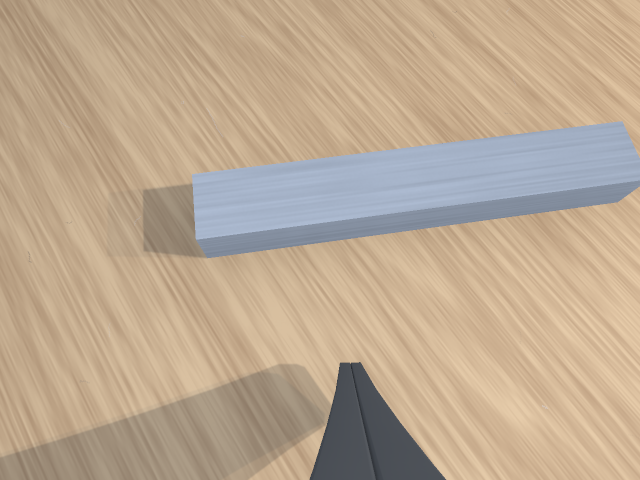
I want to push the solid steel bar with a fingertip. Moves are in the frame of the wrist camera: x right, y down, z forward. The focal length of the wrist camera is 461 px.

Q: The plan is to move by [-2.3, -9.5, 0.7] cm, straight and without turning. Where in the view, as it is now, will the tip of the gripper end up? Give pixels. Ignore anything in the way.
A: [272, 68]

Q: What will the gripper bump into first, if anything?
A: Nothing
